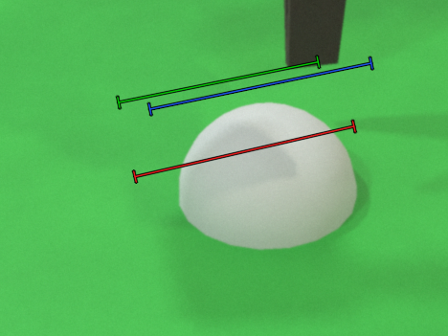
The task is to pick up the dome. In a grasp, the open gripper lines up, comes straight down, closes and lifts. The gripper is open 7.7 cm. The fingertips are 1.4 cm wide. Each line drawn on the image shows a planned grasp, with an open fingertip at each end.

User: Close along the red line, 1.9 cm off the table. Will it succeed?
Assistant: No.
